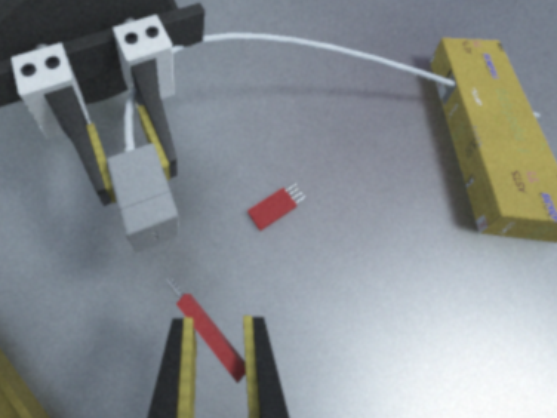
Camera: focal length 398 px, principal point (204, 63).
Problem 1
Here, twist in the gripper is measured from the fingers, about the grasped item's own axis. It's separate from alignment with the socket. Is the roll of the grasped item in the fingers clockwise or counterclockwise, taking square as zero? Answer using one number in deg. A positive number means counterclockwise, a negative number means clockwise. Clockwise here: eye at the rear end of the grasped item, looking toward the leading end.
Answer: 1.5
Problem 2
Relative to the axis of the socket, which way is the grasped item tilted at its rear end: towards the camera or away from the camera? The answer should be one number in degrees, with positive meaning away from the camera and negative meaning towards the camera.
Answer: 0.4
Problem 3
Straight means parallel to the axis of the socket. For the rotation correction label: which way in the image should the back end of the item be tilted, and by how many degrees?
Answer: Left, 21.8°
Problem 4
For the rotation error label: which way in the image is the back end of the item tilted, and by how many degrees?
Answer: Right, 21.8°
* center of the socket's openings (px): (155, 236)
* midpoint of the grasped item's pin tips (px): (169, 279)
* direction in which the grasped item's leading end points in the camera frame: [-0.68, -0.60, 0.42]
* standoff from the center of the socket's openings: 12 mm
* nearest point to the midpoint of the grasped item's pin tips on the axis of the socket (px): (168, 279)
